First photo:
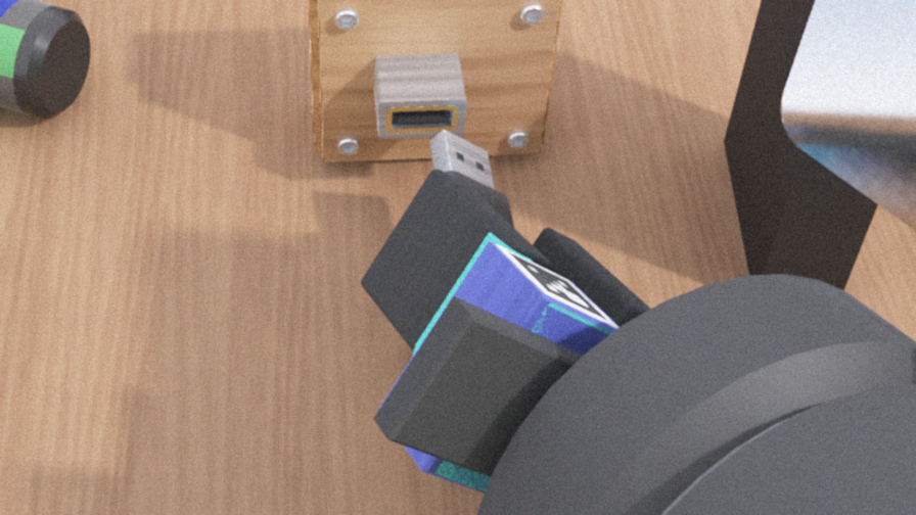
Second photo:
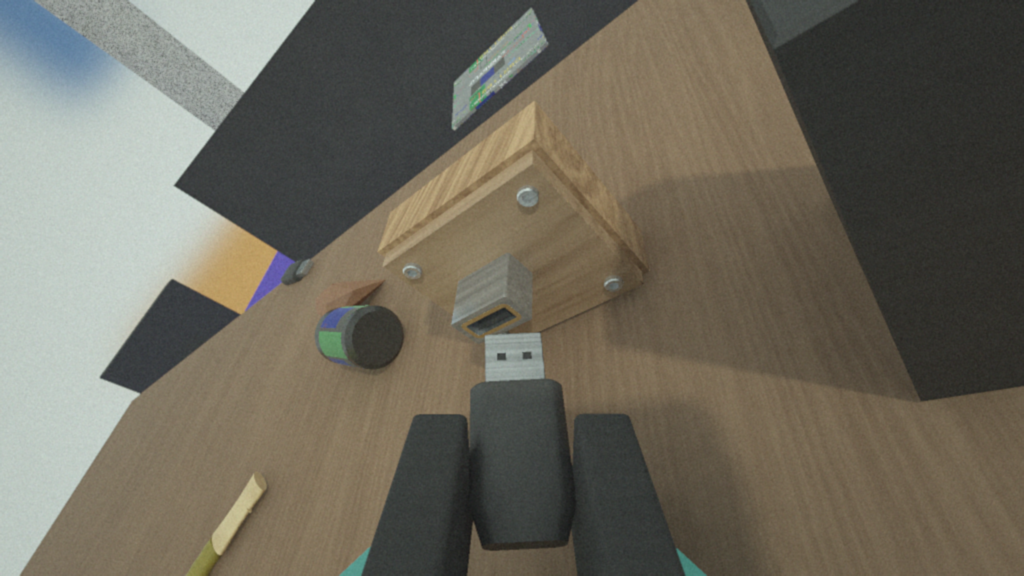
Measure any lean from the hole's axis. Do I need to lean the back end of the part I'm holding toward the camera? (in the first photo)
Yes.
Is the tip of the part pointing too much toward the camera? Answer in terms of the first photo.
Yes
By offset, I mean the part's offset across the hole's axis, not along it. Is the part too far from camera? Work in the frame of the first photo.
Yes
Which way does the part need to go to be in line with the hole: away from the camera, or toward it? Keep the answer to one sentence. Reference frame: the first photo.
It needs to go toward the camera.
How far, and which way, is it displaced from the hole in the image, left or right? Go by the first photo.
6.4 mm right
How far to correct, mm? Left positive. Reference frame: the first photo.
6.4 mm
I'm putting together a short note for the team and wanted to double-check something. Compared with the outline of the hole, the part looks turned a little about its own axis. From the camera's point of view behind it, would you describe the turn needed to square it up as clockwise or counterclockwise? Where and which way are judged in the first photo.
Counterclockwise
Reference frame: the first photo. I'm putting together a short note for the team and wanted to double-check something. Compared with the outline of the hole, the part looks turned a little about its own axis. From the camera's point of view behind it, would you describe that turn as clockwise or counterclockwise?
Clockwise
